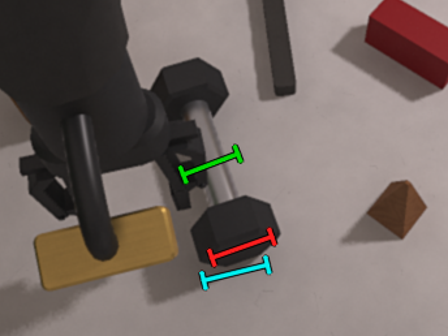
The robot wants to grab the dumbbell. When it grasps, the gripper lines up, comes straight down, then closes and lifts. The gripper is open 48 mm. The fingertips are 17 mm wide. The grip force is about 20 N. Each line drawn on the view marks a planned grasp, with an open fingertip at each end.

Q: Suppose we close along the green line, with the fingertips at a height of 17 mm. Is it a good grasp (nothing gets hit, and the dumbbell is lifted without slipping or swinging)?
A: Yes
